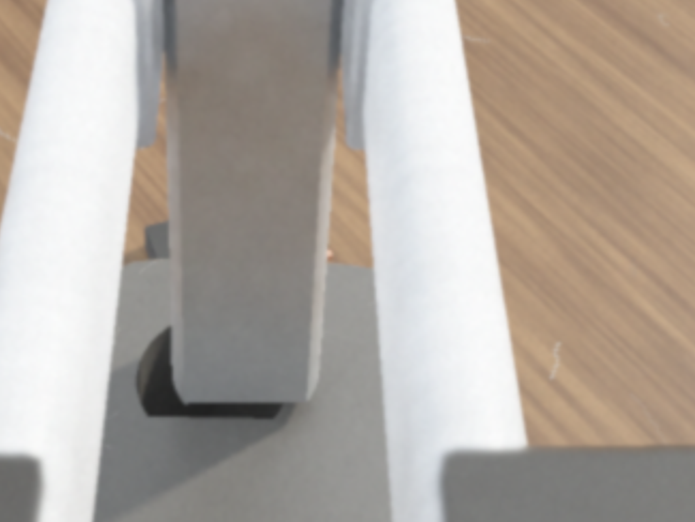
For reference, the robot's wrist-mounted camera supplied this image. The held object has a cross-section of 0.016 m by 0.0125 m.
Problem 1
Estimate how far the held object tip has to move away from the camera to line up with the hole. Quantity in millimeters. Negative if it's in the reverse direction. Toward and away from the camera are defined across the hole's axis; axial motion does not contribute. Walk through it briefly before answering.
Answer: Tip at (246, 366), hole at (212, 377)
Gap along the axis ≈ 1.9 mm
Pushed straight in, it lands at (245, 376)
Its miss has a component of 3.1 px away from the camera
Scale that way ≈ 8.0 px/mm
Offset = 3.1 / 8.0 = 0.4 mm
So: -0.4
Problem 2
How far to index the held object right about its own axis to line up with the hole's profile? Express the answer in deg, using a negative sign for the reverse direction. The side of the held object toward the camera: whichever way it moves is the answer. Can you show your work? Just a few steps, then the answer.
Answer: Across its tip, its midline runs from (173, 366) to (318, 366)
Matched to the hole, that would run from (173, 366) to (318, 366)
So it's rolled about 0°
So: 0
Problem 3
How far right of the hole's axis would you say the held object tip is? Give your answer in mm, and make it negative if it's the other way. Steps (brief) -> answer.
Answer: Tip at (246, 366), hole at (212, 377)
Gap along the axis ≈ 1.9 mm
Pushed straight in, it lands at (245, 376)
Its miss has a component of 32.4 px right
Scale that way ≈ 9.13 px/mm
Offset = 32.4 / 9.13 = 3.5 mm
So: +3.5
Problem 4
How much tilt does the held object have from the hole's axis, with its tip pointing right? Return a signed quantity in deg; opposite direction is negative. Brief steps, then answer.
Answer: Tip at (246, 366)
30 mm back along its center line: (250, 171)
If it were straight, that would be at (262, 184)
The difference has a component of 13.2 px left
At about 10.38 px/mm, that's 13.2 / 10.38 = 1.3 mm
Its back end leans asin(1.3 / 30) = 2° that way, so its tip points right
So: +2
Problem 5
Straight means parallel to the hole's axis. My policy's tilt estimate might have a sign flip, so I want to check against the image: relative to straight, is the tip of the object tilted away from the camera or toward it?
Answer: The tip is tilted toward the camera.
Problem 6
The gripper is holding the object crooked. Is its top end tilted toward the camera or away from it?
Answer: away
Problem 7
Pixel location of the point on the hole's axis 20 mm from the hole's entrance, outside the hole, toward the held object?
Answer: (220, 263)
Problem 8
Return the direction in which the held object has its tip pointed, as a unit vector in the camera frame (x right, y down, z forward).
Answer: [-0.06, 0.81, 0.58]
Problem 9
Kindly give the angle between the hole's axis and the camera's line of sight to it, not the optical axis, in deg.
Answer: 33
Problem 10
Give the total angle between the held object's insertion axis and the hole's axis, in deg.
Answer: 4
